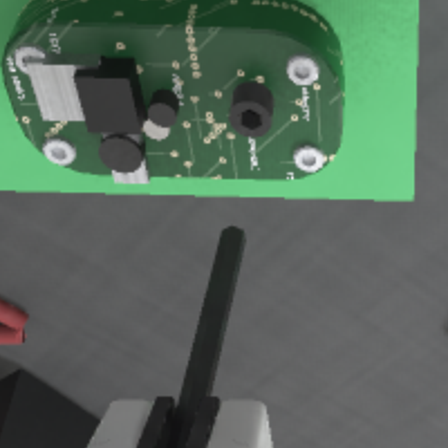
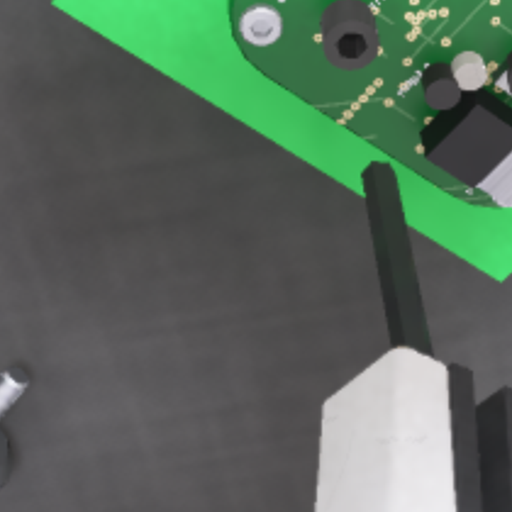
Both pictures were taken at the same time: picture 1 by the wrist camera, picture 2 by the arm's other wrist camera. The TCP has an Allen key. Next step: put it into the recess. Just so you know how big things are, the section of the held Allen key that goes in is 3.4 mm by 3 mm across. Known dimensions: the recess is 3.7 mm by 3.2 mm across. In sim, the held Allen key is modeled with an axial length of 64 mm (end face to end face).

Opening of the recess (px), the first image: (250, 119)
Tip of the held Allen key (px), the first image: (234, 234)
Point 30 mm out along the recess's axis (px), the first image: (229, 257)
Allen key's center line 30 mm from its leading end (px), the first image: (194, 402)
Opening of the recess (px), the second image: (351, 45)
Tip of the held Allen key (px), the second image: (378, 172)
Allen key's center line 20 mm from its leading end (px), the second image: (406, 319)
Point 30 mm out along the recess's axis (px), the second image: (379, 210)
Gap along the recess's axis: 25 mm
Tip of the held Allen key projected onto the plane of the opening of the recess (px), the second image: (355, 41)
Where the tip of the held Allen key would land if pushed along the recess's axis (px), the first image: (250, 123)

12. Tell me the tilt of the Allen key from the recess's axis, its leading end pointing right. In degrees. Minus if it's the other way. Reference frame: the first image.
3

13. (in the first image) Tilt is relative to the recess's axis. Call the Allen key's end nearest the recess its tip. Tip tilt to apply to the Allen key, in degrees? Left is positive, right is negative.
+3°

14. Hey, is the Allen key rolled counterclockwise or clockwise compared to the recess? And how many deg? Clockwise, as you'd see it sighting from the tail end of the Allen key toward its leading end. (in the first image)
Counterclockwise, 4°

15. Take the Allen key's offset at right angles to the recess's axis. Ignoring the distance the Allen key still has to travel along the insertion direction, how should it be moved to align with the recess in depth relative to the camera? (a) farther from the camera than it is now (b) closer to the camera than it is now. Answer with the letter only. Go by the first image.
b

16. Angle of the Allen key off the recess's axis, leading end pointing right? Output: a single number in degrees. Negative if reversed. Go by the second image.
-1
